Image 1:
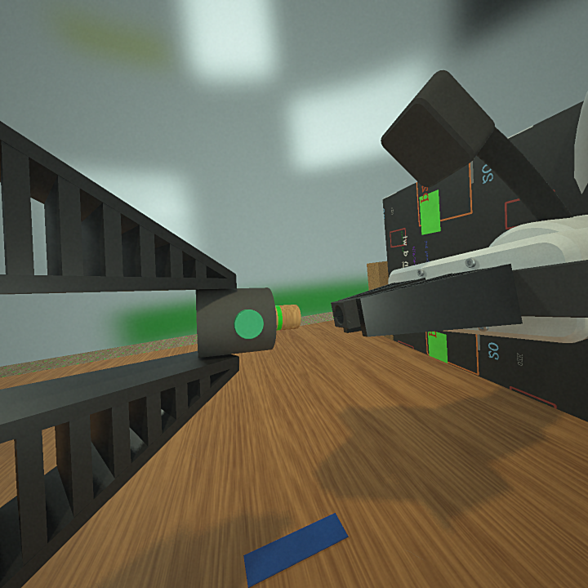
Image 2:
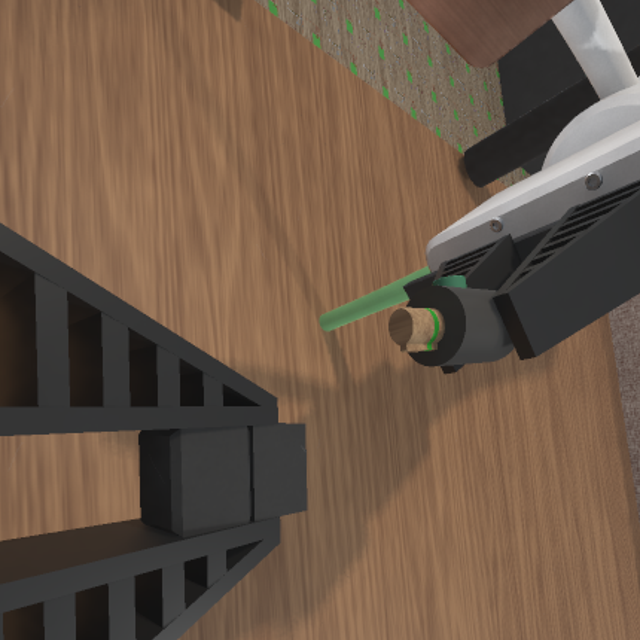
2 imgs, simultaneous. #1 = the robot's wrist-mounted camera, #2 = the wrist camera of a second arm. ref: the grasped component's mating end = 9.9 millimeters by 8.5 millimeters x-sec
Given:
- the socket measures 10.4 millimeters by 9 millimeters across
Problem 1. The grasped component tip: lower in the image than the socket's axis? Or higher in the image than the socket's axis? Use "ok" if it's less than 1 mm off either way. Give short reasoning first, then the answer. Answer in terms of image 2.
Tip at (400, 326), socket at (285, 464)
Gap along the axis ≈ 28.1 mm
Pushed straight in, it lands at (301, 307)
Its miss has a component of 157.5 px up in the image
Scale that way ≈ 5.46 px/mm
Offset = 157.5 / 5.46 = 28.8 mm
=> Higher
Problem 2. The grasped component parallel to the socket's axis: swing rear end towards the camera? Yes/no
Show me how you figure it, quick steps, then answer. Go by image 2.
Tip at (400, 326)
30 mm back along its center line: (481, 326)
If it were straight, that would be at (470, 340)
The difference has a component of 12.2 px towards the camera
At about 3.27 px/mm, that's 12.2 / 3.27 = 3.7 mm
Its rear end leans asin(3.7 / 30) = 7° that way, so its tip points away from the camera
=> No
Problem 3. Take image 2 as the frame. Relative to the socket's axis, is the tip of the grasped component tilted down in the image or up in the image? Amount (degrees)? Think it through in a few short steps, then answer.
Tip at (400, 326)
30 mm back along its center line: (481, 326)
If it were straight, that would be at (470, 340)
The difference has a component of 12.4 px up in the image
At about 3.75 px/mm, that's 12.4 / 3.75 = 3.3 mm
Its rear end leans asin(3.3 / 30) = 6° that way, so its tip points down in the image
=> Down, 6 degrees
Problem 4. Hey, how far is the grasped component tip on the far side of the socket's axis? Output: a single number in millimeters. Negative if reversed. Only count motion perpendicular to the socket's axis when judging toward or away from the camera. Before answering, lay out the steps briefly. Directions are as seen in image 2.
Image 2: tip at (400, 326), socket at (285, 464)
Image 1: tip at (296, 316), socket at (338, 314)
Let g be the gap along the axis, d the offset away from image 2's camera, and s the offset downward in image 2
s ≈ -28.8 mm
In image 2 it looks 28.1 mm out along the axis: 0.8 g - 0.59 d - 0.12 s = 28.1
In image 1 it looks -2.5 mm across the axis (down is positive): 1.0 d - 0.04 s = -2.5
Solving: g = 28.1 mm, d = -3.7 mm
=> -3.7
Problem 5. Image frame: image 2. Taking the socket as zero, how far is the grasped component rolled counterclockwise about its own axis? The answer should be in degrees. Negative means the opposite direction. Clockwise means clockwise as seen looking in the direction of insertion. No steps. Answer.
-4
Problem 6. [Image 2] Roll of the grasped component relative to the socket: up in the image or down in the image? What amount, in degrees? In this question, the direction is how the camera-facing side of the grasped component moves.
Up, 4 degrees
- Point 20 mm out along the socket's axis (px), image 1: (299, 323)
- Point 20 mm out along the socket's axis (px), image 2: (360, 455)
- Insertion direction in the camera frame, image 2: [-0.65, 0.02, -0.76]
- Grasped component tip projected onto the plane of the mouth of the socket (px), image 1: (367, 302)
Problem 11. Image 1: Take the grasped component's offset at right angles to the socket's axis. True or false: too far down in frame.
False
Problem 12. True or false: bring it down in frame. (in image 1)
True
